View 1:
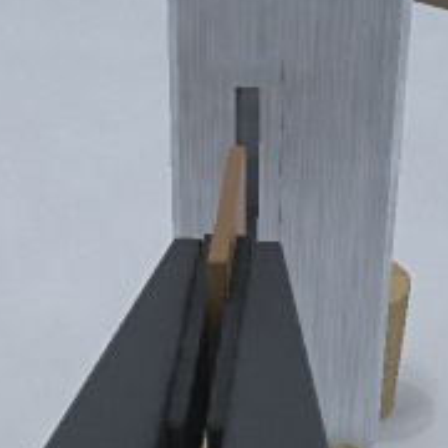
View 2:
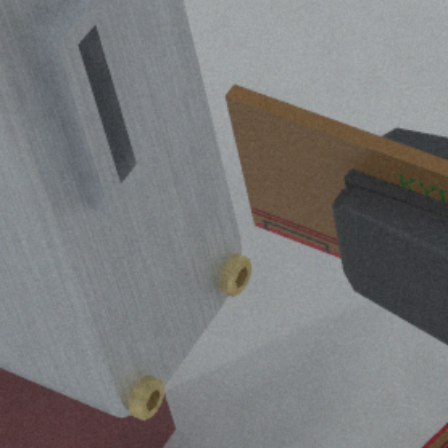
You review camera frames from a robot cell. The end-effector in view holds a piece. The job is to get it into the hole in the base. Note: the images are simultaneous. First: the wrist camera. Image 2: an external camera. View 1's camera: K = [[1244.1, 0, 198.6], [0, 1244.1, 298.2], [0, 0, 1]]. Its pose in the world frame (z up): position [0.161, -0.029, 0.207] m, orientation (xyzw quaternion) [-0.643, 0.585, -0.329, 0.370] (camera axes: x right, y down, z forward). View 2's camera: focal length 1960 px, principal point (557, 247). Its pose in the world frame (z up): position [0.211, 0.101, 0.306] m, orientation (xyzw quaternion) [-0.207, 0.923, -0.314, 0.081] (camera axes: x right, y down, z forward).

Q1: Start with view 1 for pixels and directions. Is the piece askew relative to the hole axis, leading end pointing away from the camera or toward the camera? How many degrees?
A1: 0 degrees
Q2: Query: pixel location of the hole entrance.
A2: (246, 167)
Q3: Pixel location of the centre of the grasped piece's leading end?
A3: (237, 225)
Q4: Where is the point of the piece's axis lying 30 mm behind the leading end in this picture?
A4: (218, 342)
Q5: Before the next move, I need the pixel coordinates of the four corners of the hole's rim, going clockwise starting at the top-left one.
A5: (234, 86), (260, 87), (257, 242), (234, 241)
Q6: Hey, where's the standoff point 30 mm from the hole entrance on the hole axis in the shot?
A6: (231, 262)
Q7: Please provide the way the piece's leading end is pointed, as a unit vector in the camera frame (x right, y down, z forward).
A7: [0.10, -0.51, 0.86]
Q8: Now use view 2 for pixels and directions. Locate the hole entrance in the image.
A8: (108, 107)
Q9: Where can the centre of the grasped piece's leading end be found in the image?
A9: (243, 157)
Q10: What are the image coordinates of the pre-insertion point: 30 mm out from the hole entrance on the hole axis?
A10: (321, 185)
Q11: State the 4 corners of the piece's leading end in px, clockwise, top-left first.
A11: (233, 83), (262, 213), (253, 225), (223, 95)
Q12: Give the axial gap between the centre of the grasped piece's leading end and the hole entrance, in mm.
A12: 19.3 mm
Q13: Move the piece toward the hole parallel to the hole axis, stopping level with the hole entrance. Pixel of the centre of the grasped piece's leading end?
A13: (108, 107)
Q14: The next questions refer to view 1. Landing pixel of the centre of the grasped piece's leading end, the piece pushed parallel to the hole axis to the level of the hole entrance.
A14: (246, 167)
